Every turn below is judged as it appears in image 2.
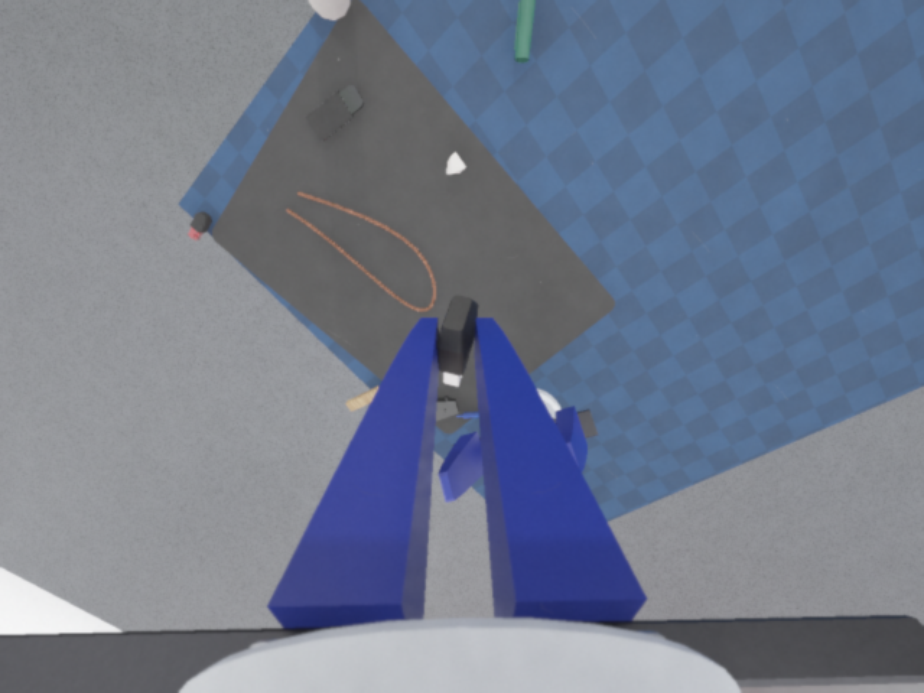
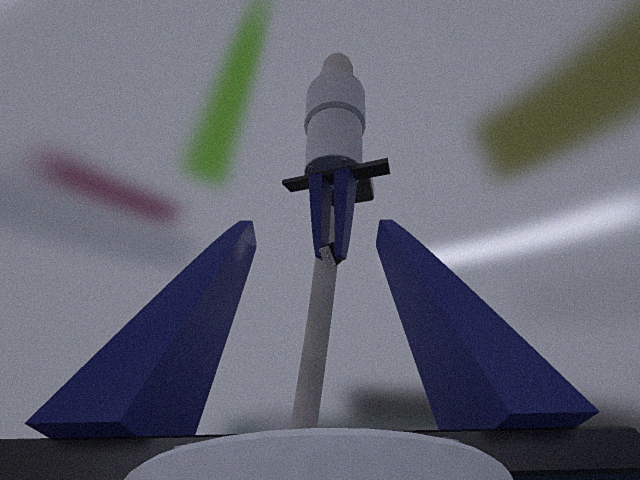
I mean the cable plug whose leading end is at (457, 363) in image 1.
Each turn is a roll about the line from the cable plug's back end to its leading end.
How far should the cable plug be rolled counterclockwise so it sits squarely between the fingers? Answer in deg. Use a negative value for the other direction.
-16

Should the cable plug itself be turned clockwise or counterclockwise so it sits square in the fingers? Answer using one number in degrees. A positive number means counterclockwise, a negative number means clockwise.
-16
